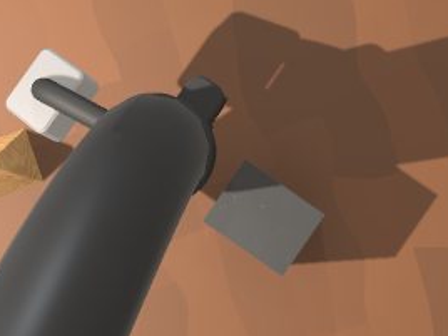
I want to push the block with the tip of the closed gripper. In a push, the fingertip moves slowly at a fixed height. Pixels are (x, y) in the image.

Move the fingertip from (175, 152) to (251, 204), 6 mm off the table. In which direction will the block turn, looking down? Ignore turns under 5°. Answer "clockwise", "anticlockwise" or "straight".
straight
